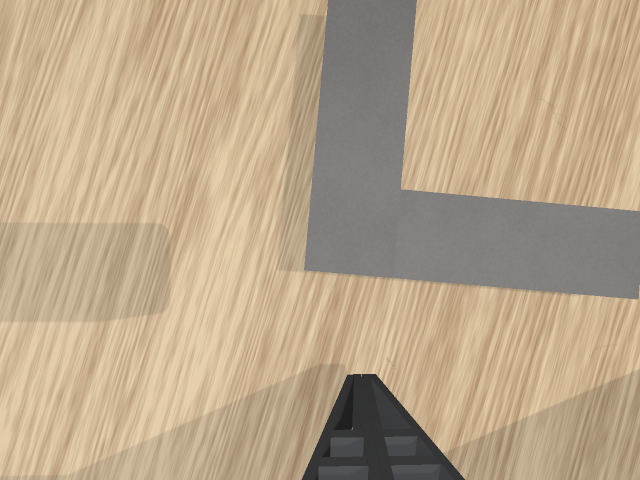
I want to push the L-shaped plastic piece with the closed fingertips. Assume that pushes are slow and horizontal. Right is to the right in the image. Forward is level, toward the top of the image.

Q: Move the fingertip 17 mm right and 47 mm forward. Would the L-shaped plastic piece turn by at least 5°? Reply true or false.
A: false
